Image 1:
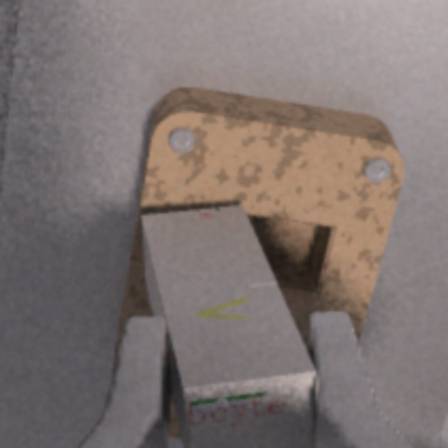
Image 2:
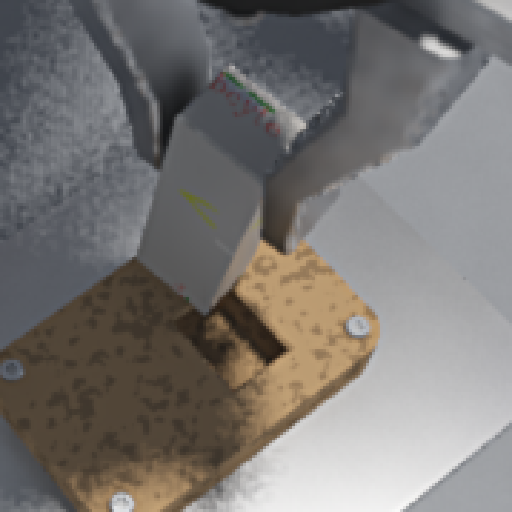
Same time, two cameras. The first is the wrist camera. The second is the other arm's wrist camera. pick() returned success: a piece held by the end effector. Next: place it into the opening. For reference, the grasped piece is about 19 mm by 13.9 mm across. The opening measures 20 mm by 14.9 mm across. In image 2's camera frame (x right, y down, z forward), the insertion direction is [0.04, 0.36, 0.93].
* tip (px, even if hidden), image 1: [193, 241]
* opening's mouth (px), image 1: [274, 255]
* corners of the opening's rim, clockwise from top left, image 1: [230, 213], [332, 229], [316, 294], [217, 280]
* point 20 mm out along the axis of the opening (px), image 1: [282, 309]
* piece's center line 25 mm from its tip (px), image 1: [215, 309]
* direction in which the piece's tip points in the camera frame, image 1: [-0.16, -0.41, 0.89]
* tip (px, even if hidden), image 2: [190, 265]
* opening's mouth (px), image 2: [230, 334]
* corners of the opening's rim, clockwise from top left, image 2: [172, 320], [227, 281], [289, 348], [234, 389]
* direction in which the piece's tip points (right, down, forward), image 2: [-0.07, 0.27, 0.96]
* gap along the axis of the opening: 3.9 mm
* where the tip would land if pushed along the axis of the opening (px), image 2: [189, 274]
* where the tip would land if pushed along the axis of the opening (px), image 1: [193, 232]
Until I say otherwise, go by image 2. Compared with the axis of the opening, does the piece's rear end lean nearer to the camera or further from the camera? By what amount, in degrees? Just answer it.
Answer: nearer, 4.1°
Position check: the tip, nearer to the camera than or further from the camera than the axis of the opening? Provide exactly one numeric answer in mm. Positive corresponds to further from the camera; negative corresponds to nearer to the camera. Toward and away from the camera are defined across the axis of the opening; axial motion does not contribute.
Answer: 12.9
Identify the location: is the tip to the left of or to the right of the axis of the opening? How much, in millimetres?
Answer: left, 10.3 mm
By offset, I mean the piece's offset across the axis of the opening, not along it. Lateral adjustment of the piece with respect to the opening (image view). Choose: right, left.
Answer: Right
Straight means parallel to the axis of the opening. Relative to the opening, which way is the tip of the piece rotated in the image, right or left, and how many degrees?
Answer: Left, 7.3 degrees
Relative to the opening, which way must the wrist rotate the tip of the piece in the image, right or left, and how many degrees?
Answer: Right, 7.3 degrees
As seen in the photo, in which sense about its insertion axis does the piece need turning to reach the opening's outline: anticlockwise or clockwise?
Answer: clockwise
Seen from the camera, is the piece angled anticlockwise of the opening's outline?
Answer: Yes
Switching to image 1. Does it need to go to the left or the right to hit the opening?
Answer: right
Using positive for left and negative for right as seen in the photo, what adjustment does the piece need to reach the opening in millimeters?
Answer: -15.3 mm
